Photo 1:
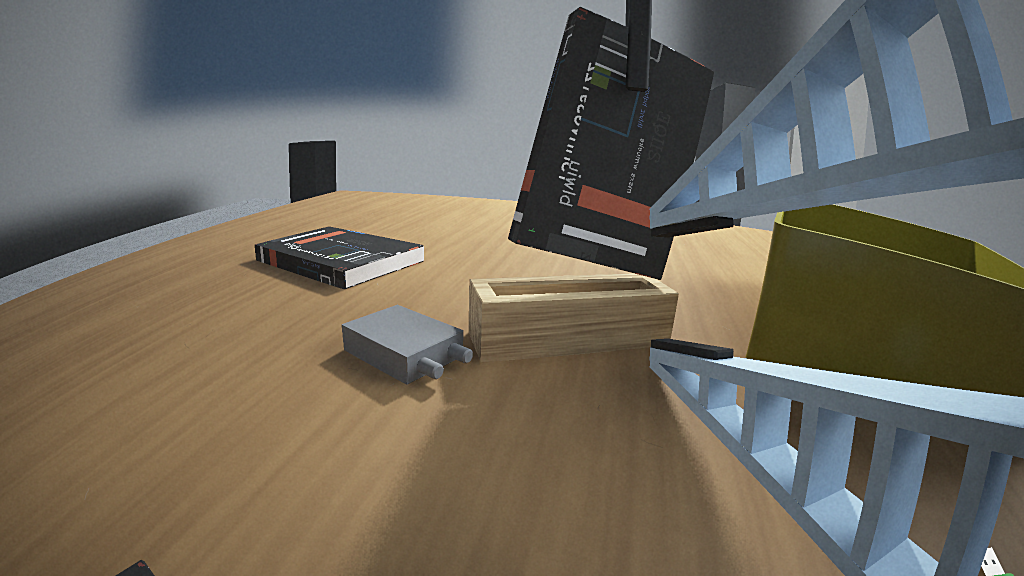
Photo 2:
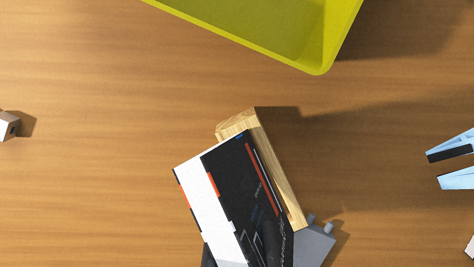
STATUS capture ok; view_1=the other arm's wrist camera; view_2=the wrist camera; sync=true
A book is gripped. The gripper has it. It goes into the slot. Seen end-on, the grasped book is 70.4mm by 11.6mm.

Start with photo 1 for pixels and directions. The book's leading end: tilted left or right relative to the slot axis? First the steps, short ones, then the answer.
Leading end at (588, 260)
50 mm back along its center line: (619, 147)
If it were straight, that would be at (598, 142)
The difference has a component of 21.8 px right
At about 2.41 px/mm, that's 21.8 / 2.41 = 9.0 mm
Its tail end leans asin(9.0 / 50) = 10° that way, so its leading end points left
Final answer: left

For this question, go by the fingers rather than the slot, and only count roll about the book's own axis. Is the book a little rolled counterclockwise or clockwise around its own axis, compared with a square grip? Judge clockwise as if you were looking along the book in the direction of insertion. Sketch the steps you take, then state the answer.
Across its leading end, its midline runs from (511, 241) to (653, 277)
Square in the fingers, that would run from (509, 238) to (665, 283)
So it's rolled about 23° counterclockwise
Final answer: counterclockwise

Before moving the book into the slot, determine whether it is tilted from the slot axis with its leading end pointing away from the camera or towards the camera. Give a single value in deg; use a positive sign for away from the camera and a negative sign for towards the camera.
-11

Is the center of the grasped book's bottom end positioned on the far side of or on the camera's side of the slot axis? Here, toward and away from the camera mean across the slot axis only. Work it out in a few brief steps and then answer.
Photo 1: leading end at (588, 260), slot at (576, 285)
Photo 2: leading end at (262, 183), slot at (263, 182)
Let g be the gap along the axis, d the offset away from photo 1's camera, and s the offset to the right in photo 1
s ≈ 4.1 mm
In photo 1 it looks 11.1 mm out along the axis: 0.95 g + 0.32 d = 11.1
In photo 2 it looks -1.0 mm across the axis (right is positive): -0.98 d + 0.19 s = -1.0
Solving: g = 11.1 mm, d = 1.8 mm
Final answer: far side
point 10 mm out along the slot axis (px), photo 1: (578, 263)
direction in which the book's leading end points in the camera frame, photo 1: [-0.26, 0.95, 0.17]
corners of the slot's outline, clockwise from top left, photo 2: (230, 139), (250, 130), (294, 221), (276, 229)
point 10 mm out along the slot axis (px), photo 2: (265, 188)
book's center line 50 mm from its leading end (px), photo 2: (251, 209)
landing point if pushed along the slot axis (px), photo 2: (261, 176)
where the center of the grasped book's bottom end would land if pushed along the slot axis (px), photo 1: (585, 285)
